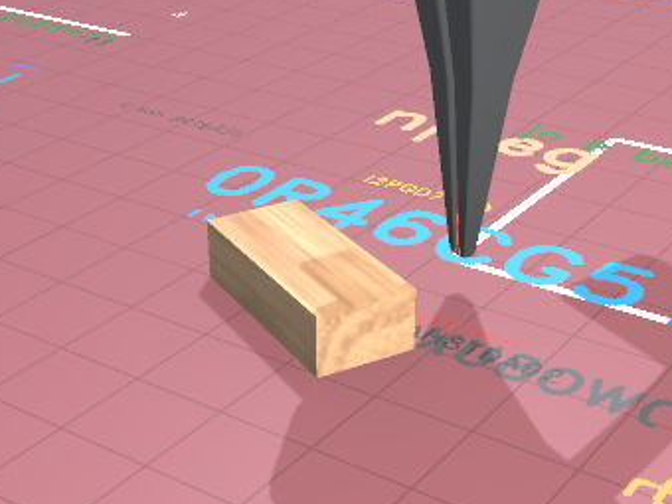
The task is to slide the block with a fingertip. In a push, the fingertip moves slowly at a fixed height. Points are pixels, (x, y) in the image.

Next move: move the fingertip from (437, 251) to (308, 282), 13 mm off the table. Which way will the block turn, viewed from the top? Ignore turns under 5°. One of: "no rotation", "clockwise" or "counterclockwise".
clockwise
